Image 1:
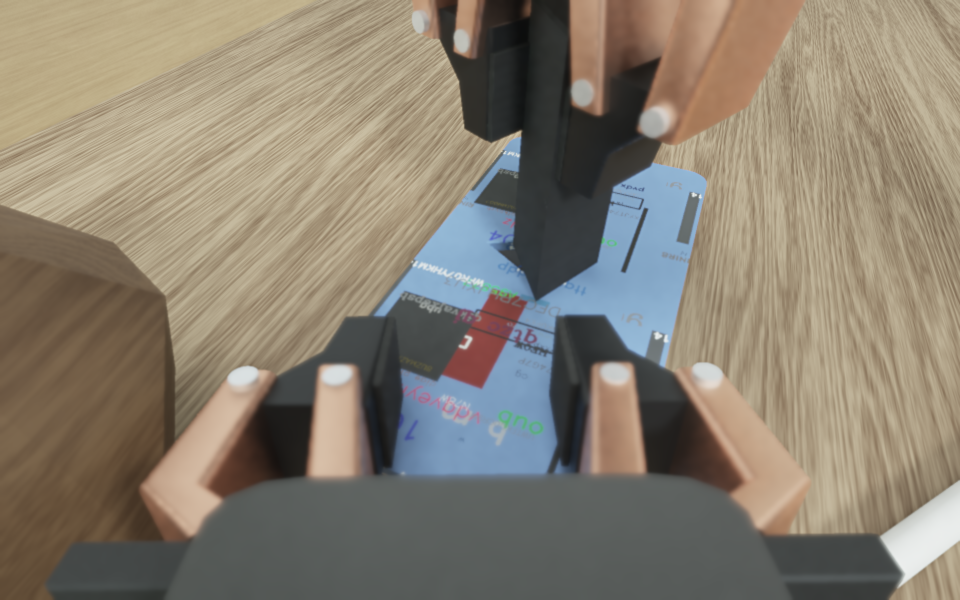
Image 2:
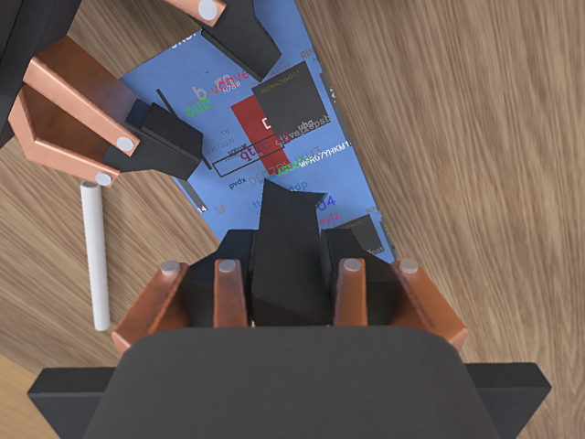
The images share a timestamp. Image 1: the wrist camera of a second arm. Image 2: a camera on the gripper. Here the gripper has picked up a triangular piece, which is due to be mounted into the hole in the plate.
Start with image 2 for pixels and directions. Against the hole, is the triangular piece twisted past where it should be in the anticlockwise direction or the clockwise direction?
clockwise
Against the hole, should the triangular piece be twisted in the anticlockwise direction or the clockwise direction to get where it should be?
anticlockwise
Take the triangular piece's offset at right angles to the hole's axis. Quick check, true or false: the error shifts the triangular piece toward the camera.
True
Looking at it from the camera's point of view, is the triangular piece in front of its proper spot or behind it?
front
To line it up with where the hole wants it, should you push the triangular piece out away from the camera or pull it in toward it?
Push out
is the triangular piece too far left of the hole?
yes
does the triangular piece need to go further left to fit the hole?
no
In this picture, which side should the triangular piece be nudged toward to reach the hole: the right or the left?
It should be nudged toward the right.
